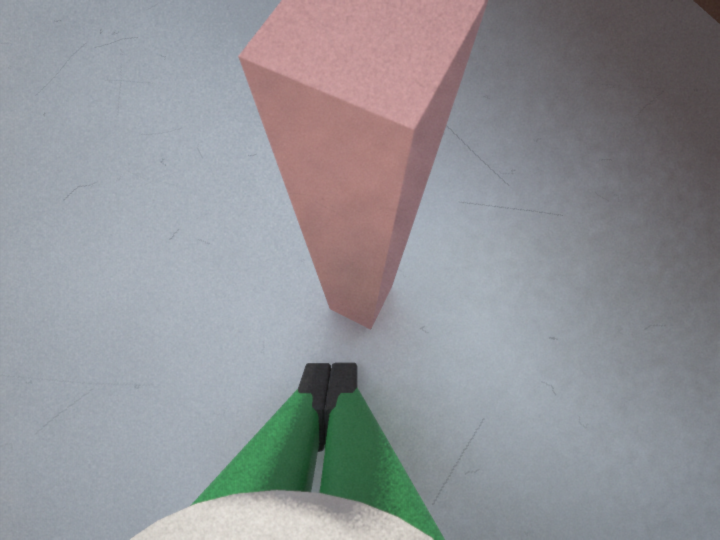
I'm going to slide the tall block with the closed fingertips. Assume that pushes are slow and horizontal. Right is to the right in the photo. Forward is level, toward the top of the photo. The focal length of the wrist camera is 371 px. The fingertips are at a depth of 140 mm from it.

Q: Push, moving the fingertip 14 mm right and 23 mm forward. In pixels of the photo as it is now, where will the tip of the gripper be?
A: [369, 318]

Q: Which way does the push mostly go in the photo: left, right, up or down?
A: up

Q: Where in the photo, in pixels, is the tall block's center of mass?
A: [363, 243]

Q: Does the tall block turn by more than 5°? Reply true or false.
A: true
